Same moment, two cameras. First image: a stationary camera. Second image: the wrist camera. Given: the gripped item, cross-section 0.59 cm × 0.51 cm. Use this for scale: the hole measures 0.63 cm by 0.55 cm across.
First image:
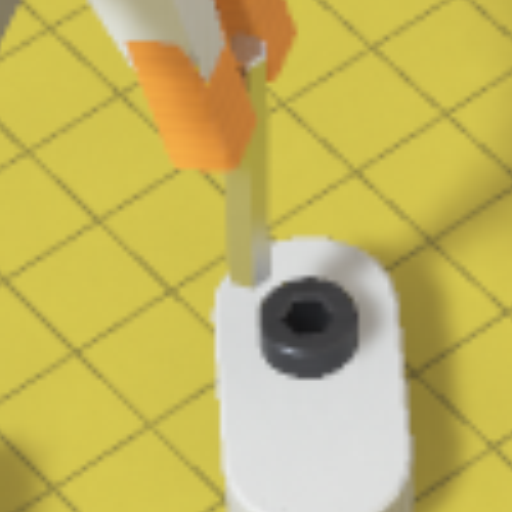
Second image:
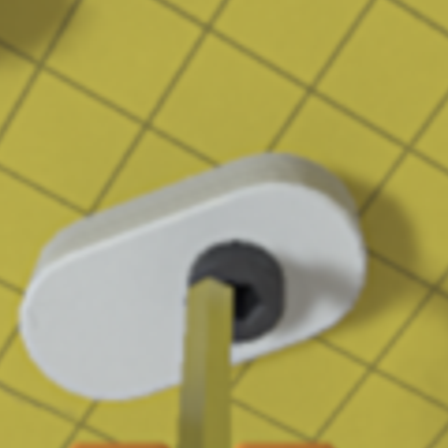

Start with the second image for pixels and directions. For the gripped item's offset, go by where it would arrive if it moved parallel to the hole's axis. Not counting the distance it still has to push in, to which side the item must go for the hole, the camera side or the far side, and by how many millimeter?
To the far side, 6 mm.

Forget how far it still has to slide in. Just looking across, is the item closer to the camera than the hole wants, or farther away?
closer

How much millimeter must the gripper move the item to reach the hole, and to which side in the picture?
3 mm to the right

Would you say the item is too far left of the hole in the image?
Yes

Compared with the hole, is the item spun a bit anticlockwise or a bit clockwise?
clockwise

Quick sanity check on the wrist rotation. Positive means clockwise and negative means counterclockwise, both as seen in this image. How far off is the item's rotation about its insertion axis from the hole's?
22°

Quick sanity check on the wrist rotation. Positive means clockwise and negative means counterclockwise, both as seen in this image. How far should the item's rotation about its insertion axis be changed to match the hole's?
-22°
